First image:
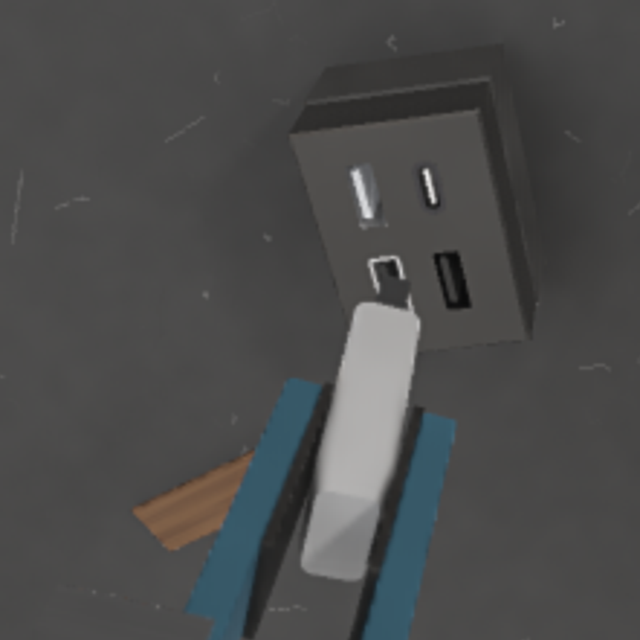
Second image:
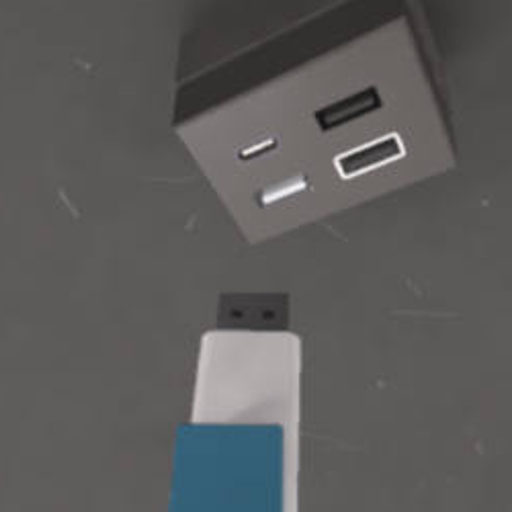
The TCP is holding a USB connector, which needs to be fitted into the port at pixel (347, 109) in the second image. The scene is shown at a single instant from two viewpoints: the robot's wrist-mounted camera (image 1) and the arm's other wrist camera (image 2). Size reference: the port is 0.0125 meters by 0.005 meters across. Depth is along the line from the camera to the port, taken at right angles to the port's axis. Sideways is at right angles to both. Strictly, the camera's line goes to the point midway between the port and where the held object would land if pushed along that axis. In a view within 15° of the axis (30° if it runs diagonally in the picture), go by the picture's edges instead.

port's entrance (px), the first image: (452, 281)
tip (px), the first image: (388, 309)
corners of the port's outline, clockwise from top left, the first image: (432, 253), (458, 250), (472, 307), (446, 310)
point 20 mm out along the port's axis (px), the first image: (437, 335)
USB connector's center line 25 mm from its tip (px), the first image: (369, 400)
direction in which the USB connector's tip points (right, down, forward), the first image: [-0.07, -0.54, 0.84]
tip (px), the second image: (254, 301)
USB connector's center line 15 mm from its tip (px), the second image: (249, 363)
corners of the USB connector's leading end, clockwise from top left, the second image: (219, 291), (289, 292), (288, 311), (220, 310)
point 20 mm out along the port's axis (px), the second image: (352, 174)
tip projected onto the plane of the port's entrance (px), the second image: (259, 148)
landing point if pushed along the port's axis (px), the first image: (430, 190)
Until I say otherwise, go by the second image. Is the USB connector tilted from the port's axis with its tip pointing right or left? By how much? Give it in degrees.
right, 1 degree
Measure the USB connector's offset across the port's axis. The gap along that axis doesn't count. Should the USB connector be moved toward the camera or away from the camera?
toward the camera
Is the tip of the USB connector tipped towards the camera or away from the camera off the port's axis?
away
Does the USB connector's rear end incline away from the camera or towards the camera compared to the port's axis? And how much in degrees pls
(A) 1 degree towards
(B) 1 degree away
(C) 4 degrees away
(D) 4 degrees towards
D
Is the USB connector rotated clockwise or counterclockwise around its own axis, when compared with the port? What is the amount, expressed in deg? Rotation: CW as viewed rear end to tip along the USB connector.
clockwise, 26 degrees
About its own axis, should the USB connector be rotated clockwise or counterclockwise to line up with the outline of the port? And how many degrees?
counterclockwise, 26 degrees
